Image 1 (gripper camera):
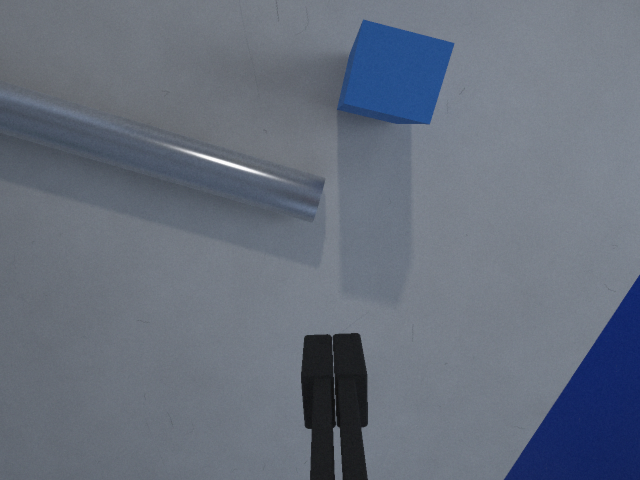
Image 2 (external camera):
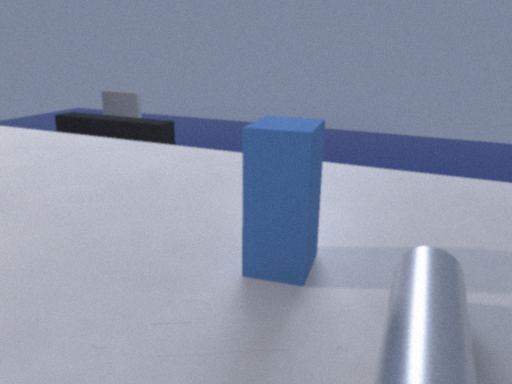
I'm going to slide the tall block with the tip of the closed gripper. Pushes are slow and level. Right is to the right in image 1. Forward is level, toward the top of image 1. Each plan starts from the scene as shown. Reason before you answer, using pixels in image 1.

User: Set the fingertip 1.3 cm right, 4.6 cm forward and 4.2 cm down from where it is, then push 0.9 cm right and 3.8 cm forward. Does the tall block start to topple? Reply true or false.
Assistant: Center of mass: [383, 83]
Path: [365, 185] to [394, 73]
The push is 5.4 cm up, and the edge of the base is 1.3 cm past the center of mass.
Tipping takes table friction over about 0.2, and most tables have more.
Answer: true

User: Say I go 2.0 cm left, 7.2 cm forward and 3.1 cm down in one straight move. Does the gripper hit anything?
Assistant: Path of the gripper's tip: [333, 358] to [269, 108]
Height above the table: 9.6 cm to 6.5 cm
Nothing is in the way.
Answer: No.
